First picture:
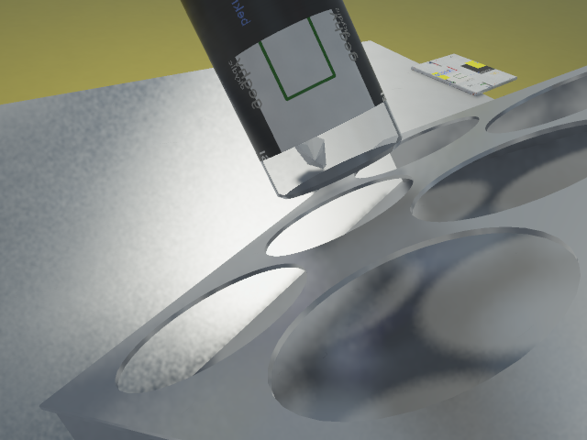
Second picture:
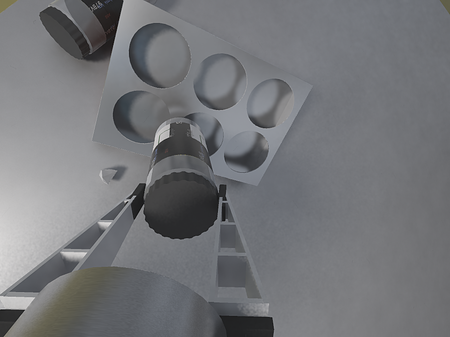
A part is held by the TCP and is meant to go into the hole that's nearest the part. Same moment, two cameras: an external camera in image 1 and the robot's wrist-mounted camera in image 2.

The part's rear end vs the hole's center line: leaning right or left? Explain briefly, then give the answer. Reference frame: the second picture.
Leading end at (180, 140)
50 mm back along its center line: (180, 159)
If it were straight, that would be at (183, 159)
The difference has a component of 2.4 px left
At about 0.98 px/mm, that's 2.4 / 0.98 = 2.4 mm
Its rear end leans asin(2.4 / 50) = 3° that way, so its leading end points right
Answer: left
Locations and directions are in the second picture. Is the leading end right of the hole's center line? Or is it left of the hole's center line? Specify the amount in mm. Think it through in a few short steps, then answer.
Leading end at (180, 140), hole at (198, 137)
Gap along the axis ≈ 10.8 mm
Pushed straight in, it lands at (179, 137)
Its miss has a component of 18.9 px left
Scale that way ≈ 0.8 px/mm
Offset = 18.9 / 0.8 = 23.6 mm
Answer: left, 23.6 mm
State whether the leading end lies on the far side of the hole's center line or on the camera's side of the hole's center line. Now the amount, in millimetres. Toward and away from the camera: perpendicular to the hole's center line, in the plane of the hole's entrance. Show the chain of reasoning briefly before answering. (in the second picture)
The second picture: leading end at (180, 140), hole at (198, 137)
The first picture: leading end at (340, 170), hole at (336, 213)
Let g be the gap along the axis, d the offset away from the second picture's camera, and s the offset to the right in the second picture
s ≈ -23.5 mm
In the second picture it looks -3.3 mm out along the axis: 0.39 g + 0.91 d + 0.09 s = -3.3
In the first picture it looks 15.7 mm out along the axis: 0.97 g + 0.04 d - 0.23 s = 15.7
Solving: g = 10.9 mm, d = -6.0 mm
Answer: camera's side, 6.0 mm
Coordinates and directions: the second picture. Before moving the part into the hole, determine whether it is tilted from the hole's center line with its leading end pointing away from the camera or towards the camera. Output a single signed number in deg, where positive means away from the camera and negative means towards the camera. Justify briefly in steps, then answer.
If it were straight, the part would be seen about 23° from end-on
It's seen about 23° from end-on
Its rear end leans 23 - 23 = 0°
Answer: 0
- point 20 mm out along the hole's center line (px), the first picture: (313, 167)
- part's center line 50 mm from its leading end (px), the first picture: (289, 61)
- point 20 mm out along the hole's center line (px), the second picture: (201, 143)
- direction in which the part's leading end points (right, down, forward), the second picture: [-0.17, -0.49, 0.86]
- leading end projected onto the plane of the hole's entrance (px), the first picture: (351, 192)
